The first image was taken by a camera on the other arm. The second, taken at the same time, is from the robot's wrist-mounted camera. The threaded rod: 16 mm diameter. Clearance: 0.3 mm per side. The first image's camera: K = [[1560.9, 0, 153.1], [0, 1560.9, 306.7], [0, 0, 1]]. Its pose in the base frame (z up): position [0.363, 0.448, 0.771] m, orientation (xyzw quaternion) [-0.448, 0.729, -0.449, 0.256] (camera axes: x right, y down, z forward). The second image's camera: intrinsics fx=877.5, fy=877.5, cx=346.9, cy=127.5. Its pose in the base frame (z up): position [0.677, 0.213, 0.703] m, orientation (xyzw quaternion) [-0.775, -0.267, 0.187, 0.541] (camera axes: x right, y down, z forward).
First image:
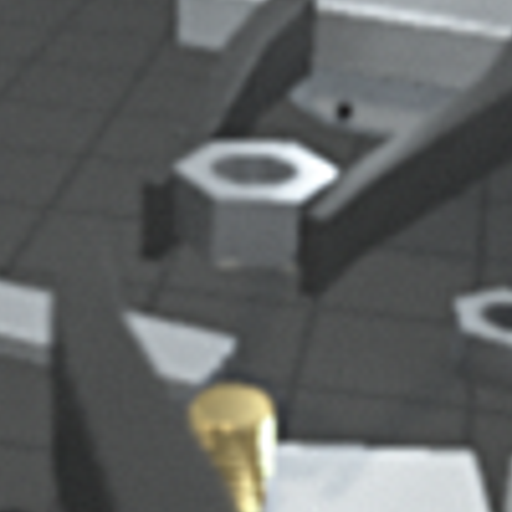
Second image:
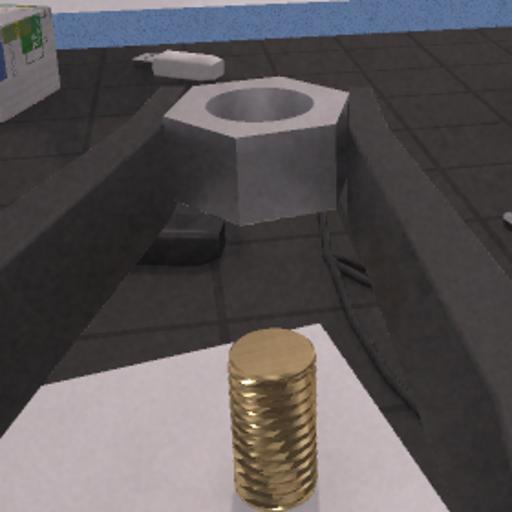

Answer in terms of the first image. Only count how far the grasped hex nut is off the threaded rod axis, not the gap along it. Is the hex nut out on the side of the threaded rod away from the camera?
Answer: Yes

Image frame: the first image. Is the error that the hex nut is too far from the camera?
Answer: Yes
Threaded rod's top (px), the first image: (232, 405)
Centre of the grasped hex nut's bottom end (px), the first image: (251, 236)
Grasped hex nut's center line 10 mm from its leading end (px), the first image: (254, 187)
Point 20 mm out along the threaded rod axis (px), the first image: (237, 314)
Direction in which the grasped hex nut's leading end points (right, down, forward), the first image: [-0.03, 0.88, 0.47]
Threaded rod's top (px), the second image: (271, 351)
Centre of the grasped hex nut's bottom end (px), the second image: (262, 185)
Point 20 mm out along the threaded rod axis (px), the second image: (268, 250)
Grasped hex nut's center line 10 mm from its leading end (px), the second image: (260, 126)
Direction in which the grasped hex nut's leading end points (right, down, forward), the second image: [0.00, 0.94, 0.34]
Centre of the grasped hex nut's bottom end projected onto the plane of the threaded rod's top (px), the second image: (269, 367)
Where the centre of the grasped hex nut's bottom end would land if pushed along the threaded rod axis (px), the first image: (241, 393)

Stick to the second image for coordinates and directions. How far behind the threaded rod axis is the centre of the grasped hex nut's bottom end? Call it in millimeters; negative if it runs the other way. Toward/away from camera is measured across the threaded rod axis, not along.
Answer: -4.9

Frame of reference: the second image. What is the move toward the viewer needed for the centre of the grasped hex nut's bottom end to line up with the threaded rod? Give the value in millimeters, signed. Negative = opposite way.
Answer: -4.9

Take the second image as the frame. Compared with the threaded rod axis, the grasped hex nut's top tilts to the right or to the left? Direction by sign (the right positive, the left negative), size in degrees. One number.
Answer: 0.0
